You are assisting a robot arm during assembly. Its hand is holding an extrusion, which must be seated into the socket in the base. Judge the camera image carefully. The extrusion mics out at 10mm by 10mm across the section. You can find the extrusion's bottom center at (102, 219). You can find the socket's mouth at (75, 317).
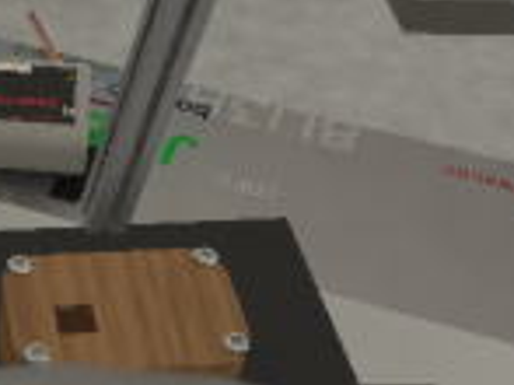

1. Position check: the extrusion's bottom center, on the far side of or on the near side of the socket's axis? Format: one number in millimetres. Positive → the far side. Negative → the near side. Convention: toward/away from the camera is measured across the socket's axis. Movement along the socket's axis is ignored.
6.1
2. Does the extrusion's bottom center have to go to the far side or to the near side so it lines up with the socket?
Near side
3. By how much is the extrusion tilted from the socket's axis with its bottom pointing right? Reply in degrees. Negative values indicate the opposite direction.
-8
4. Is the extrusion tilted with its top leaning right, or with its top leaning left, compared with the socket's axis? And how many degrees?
Right, 8°
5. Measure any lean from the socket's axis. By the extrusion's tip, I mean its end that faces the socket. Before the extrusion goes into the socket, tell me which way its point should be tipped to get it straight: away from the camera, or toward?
Toward
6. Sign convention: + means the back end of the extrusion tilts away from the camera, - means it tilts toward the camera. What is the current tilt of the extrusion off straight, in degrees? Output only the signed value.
-3
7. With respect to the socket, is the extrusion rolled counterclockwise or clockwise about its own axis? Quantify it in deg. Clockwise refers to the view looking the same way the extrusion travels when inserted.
Can't tell exactly from this view: somewhere between 7° clockwise and 25° counterclockwise. A closer look or another angle would help.
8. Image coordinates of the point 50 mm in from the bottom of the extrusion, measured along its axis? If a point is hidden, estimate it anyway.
(163, 48)
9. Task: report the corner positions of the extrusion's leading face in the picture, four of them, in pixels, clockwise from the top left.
(79, 204), (117, 205), (125, 233), (87, 233)
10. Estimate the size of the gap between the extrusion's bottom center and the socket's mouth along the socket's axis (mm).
29.5 mm
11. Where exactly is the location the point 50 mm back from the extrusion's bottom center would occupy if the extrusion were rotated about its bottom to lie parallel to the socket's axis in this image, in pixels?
(133, 37)
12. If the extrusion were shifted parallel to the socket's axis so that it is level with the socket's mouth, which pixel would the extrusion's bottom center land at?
(87, 303)
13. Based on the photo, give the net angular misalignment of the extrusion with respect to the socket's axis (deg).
8°
